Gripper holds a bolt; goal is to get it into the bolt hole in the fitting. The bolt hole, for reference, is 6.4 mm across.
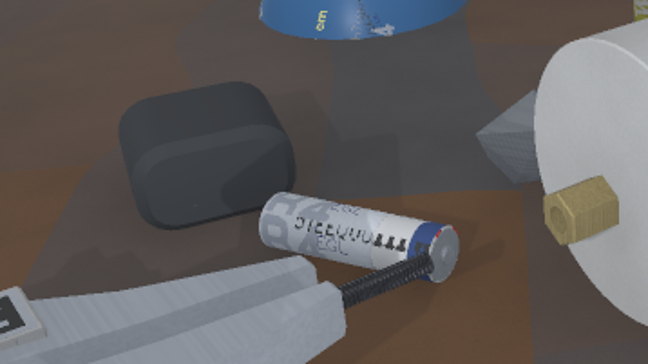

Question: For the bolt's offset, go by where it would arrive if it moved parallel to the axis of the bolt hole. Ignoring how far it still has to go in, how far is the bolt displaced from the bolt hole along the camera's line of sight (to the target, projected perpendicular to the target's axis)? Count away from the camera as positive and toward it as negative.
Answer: +3.5 mm
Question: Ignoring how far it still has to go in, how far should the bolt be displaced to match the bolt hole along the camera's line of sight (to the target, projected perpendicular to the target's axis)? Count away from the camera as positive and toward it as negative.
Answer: -3.5 mm
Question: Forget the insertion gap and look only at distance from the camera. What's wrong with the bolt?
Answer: Too far from the camera.
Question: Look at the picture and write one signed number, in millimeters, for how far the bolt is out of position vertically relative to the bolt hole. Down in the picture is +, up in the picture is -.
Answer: -2.4 mm
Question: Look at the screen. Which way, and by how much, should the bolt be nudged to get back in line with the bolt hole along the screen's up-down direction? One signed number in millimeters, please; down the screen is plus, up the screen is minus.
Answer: +2.4 mm
